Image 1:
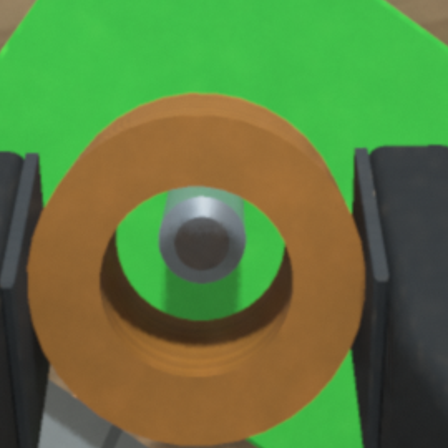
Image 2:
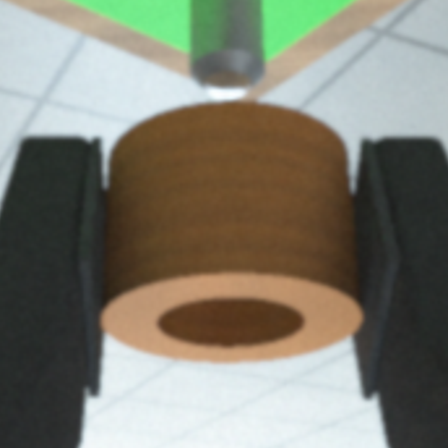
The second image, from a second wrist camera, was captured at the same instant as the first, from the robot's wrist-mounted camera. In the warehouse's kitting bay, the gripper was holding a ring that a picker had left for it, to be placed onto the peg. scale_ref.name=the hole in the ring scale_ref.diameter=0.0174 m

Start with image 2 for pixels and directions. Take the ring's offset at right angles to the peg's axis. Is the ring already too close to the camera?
No

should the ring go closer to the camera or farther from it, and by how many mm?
closer to the camera, 2.5 mm

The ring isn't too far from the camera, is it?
Yes, it is.
